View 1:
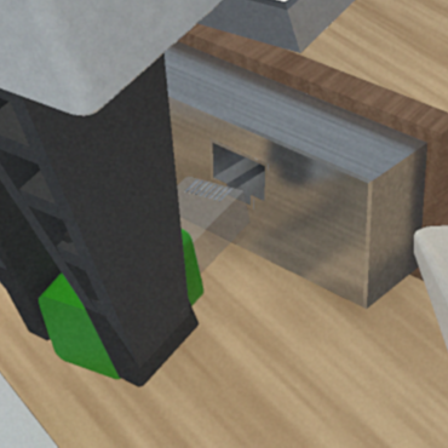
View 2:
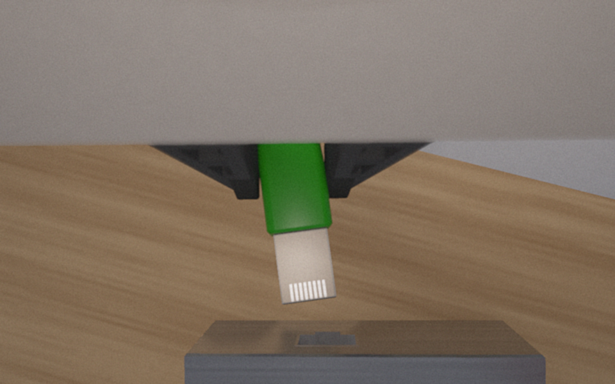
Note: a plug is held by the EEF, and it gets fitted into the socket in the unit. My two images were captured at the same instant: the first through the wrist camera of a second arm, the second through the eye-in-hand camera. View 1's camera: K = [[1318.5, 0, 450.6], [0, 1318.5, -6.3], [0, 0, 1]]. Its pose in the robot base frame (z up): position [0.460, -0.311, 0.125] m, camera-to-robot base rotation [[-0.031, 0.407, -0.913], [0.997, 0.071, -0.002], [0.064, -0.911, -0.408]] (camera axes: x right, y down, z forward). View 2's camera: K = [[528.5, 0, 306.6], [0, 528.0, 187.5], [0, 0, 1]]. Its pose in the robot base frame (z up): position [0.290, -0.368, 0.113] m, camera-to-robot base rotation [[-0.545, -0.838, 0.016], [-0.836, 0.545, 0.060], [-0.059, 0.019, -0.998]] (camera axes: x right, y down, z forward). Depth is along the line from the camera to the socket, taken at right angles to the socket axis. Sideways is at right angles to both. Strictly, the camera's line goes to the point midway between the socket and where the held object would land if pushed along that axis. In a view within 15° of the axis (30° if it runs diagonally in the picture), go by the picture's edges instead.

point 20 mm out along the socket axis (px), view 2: [325, 248]
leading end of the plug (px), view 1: [219, 198]
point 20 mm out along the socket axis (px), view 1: [156, 221]
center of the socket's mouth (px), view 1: [238, 171]

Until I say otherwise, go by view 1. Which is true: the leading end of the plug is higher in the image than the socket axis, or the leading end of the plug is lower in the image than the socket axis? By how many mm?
lower, 2 mm
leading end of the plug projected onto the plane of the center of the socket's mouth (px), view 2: [309, 340]
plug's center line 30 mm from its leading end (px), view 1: [104, 313]
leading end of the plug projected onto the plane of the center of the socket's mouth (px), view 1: [254, 176]

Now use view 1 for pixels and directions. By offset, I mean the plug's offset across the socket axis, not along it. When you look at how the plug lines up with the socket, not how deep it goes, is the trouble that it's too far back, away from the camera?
No

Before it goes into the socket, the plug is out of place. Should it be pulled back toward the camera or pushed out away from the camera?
Pushed out

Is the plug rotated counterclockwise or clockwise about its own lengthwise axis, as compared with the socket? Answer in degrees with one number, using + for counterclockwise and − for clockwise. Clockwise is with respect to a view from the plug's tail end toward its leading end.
+5

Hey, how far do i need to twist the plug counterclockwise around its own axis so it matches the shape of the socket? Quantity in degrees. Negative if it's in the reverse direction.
-5
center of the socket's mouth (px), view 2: [327, 339]
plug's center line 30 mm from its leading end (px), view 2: [291, 165]
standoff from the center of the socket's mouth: 9 mm
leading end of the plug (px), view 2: [309, 300]

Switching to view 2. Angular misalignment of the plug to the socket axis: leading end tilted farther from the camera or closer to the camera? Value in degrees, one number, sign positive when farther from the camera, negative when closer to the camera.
-9
